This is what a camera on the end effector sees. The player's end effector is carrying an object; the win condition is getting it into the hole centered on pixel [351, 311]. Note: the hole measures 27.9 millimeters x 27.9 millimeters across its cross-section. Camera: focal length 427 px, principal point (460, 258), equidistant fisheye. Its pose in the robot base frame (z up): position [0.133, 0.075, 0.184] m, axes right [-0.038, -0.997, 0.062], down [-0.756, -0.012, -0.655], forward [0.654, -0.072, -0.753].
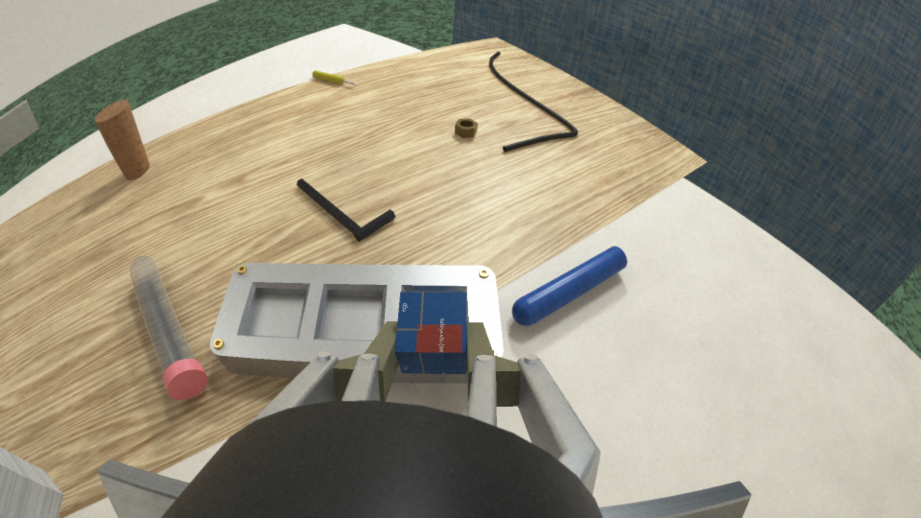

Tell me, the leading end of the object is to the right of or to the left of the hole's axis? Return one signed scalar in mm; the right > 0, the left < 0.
35
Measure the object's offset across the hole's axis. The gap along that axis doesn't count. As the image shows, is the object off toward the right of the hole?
Yes
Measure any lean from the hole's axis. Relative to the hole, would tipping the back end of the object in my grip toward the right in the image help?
Yes
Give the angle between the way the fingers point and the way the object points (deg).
47 degrees
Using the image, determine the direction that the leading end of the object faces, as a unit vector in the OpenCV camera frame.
[0.00, 0.61, 0.79]
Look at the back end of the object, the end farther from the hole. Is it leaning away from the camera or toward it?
Toward it
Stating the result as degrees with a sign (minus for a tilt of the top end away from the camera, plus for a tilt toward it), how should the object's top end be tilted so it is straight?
-3°
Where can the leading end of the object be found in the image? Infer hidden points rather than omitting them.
(434, 345)
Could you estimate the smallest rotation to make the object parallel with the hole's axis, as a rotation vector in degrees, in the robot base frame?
[4, 3, 0]
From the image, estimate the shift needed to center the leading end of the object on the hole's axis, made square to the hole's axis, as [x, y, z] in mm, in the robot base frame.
[19.6, 38.9, 0.0]
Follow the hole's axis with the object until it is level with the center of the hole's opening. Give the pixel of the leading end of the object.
(434, 349)
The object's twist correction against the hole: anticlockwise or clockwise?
The twist correction is anticlockwise.
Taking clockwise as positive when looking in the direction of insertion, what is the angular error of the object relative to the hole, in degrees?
2°
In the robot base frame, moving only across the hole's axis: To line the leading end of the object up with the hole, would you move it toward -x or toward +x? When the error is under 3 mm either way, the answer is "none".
+x
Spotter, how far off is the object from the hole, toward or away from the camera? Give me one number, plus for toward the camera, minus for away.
+26 mm
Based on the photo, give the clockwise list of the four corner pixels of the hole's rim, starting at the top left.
(327, 286), (382, 288), (378, 337), (318, 336)
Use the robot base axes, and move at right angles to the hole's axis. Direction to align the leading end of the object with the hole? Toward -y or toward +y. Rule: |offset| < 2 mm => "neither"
+y
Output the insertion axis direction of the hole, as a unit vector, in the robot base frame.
[0.00, 0.00, -1.00]
